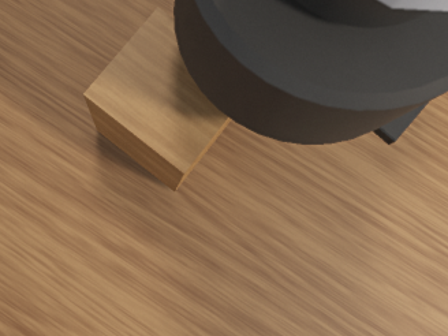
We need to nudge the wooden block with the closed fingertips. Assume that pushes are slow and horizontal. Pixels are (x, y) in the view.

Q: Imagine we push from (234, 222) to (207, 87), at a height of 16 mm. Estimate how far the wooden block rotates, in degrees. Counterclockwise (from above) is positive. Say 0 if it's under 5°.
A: 34
